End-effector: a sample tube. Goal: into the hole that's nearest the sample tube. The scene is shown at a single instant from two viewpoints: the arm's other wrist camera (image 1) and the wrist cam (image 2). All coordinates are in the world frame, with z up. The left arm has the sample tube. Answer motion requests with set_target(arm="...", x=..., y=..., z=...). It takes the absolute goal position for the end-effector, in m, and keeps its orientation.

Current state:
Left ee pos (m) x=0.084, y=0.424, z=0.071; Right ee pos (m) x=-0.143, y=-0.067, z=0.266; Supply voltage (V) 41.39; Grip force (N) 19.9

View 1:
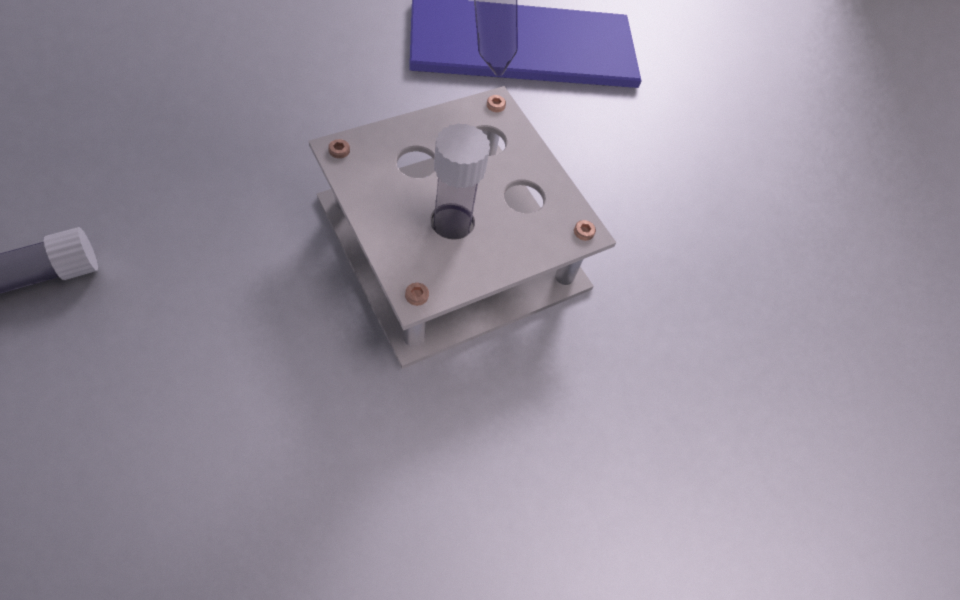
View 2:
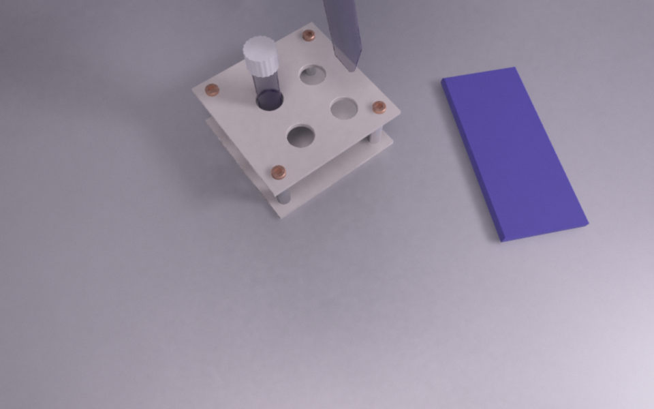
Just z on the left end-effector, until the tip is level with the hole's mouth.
set_target(arm="left", x=0.084, y=0.424, z=0.052)
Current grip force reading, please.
19.9 N
